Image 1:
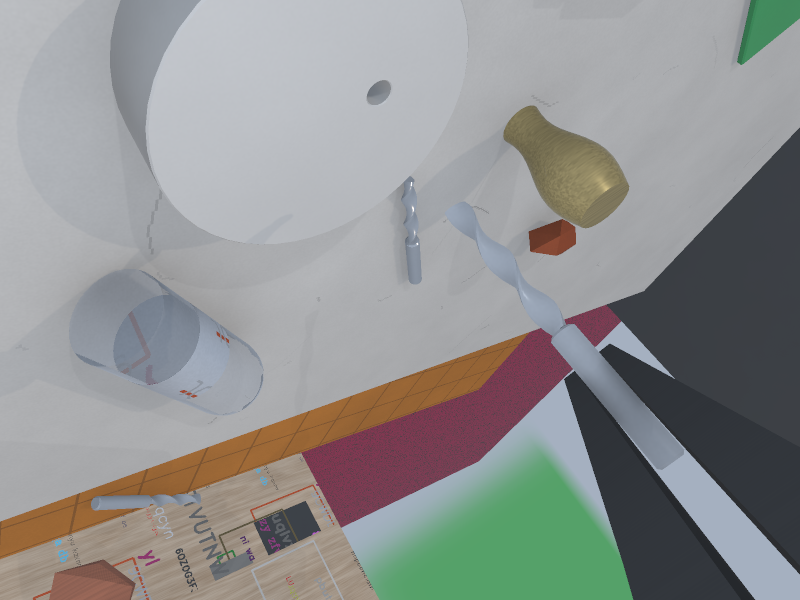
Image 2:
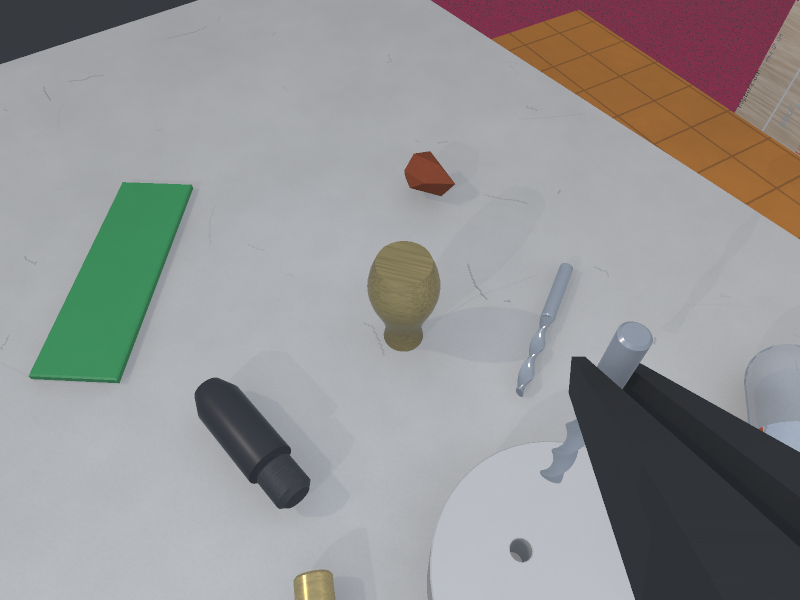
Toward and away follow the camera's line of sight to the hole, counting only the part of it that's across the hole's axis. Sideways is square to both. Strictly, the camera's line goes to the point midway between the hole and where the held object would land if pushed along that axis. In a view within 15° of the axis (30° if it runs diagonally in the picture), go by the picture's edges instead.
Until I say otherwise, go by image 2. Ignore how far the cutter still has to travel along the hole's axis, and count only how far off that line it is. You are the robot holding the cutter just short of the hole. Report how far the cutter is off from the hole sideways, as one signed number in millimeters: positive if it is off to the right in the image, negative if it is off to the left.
+3.6 mm
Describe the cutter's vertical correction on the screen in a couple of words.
Move it down
